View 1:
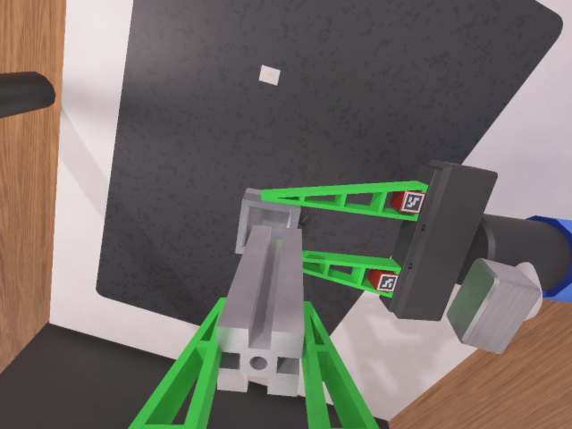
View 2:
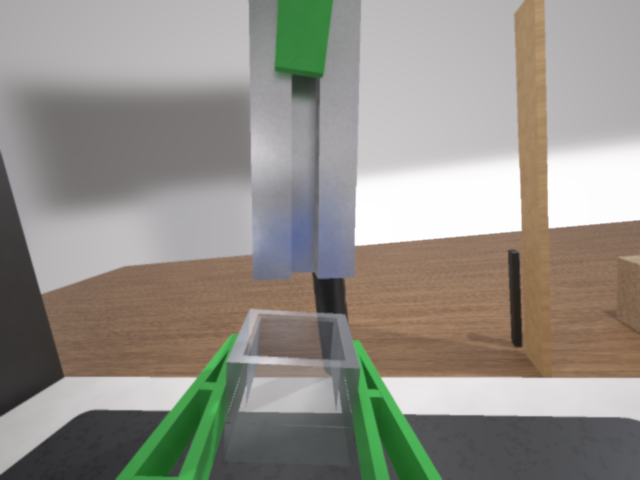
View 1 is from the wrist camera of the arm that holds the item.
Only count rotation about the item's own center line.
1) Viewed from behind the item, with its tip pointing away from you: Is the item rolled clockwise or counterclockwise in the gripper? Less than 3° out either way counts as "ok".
ok
